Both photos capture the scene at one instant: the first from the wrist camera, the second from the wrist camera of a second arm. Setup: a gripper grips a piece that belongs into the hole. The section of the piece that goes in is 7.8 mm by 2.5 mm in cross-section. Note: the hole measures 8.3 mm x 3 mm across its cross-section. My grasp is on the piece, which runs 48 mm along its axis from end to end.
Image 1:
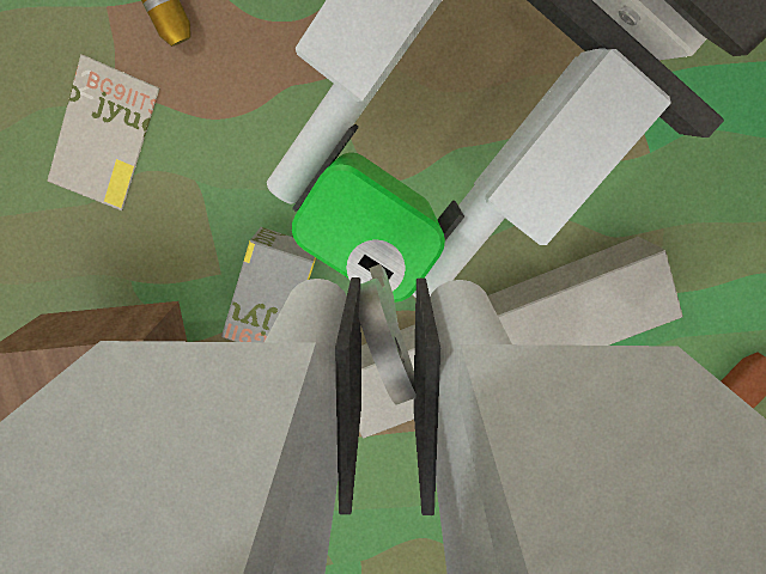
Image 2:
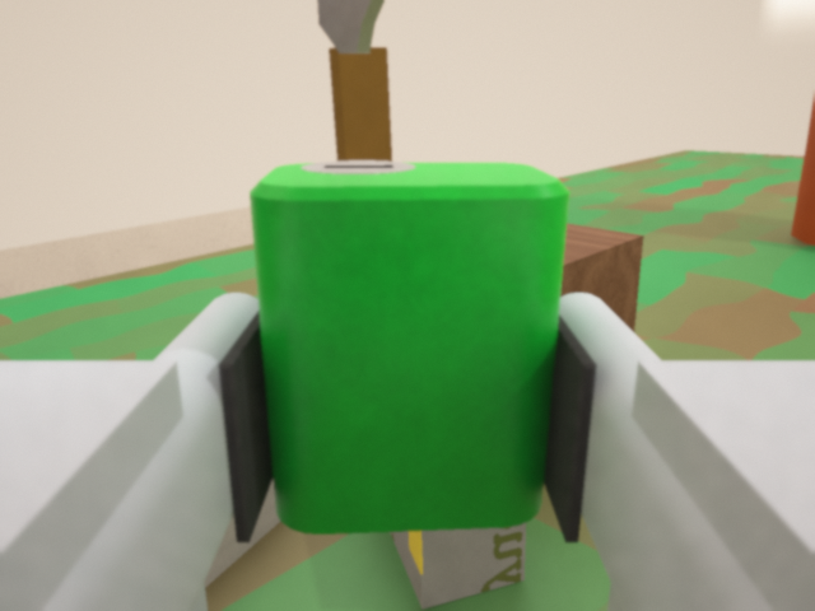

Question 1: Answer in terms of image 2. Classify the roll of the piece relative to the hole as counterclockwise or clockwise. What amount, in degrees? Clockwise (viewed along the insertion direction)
35.5 deg clockwise
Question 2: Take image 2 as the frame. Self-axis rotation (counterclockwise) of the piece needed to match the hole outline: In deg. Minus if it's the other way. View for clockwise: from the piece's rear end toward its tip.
+35.5
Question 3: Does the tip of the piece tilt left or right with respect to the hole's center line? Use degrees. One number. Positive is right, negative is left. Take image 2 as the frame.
+0.7
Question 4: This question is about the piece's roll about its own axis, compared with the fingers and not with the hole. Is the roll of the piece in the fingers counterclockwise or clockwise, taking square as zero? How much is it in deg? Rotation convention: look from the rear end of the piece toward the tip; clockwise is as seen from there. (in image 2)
21.1 deg counterclockwise
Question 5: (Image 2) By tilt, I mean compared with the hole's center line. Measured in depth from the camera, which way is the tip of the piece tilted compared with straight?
Away from the camera
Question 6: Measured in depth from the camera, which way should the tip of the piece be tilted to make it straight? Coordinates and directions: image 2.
Toward the camera
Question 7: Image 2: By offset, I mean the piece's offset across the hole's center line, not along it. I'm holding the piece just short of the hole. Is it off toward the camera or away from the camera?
It's off toward the camera.
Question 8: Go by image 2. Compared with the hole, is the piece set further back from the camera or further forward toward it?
Further forward
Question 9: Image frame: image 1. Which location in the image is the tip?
(380, 275)
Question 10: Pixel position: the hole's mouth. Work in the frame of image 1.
(375, 268)
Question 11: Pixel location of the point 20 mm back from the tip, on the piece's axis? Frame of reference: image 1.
(383, 303)
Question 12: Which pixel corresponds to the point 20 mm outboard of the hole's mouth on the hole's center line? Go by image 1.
(374, 294)
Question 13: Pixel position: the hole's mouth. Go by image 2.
(358, 167)
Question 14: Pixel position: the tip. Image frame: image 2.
(354, 53)
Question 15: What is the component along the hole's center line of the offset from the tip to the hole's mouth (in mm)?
13
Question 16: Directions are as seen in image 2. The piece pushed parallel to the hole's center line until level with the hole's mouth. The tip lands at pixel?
(357, 169)
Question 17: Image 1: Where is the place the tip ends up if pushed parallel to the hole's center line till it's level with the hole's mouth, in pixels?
(381, 261)
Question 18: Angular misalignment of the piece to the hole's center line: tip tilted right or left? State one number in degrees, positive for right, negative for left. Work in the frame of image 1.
-1.8
